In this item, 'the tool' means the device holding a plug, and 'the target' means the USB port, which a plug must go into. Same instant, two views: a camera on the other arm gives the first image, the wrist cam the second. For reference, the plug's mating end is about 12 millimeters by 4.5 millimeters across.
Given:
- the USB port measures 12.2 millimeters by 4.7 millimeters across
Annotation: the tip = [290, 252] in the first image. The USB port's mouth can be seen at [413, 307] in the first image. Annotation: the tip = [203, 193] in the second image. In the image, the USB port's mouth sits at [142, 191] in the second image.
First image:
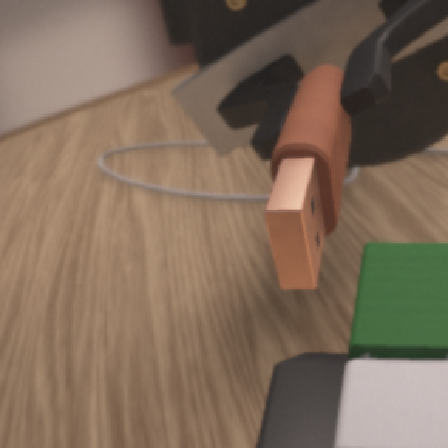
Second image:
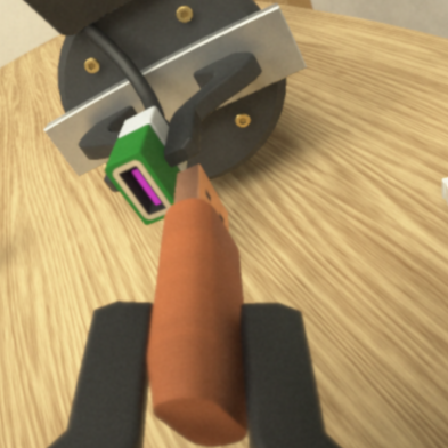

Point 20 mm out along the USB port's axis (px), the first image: [417, 200]
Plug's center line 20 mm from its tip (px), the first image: [311, 165]
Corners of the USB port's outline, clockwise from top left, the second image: [117, 173], [136, 164], [167, 208], [148, 215]
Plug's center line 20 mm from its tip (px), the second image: [202, 270]
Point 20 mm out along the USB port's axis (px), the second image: [125, 257]
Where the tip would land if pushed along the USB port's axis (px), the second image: [205, 166]
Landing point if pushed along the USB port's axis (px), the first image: [273, 306]
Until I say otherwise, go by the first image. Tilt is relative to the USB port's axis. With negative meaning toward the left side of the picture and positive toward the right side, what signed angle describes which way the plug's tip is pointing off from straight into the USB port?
+3°
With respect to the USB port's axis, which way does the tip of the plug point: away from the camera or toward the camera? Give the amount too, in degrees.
0°
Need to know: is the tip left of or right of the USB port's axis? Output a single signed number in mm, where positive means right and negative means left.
-14.2
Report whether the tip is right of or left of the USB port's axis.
Left
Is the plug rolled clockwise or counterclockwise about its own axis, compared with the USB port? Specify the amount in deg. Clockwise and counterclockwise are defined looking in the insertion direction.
Clockwise, 2°
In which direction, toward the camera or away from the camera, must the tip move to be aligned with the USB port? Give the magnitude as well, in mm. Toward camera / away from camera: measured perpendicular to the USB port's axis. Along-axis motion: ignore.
Toward, 3.4 mm
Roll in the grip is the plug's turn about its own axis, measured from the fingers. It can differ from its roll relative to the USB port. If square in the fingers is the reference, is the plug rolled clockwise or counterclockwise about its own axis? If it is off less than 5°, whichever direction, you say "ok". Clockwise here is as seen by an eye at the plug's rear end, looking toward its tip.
Counterclockwise
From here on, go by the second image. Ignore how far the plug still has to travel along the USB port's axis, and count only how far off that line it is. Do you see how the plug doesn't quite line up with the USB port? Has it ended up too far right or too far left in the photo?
It's ended up too far right.
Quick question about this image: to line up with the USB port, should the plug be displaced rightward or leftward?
It should be displaced leftward.
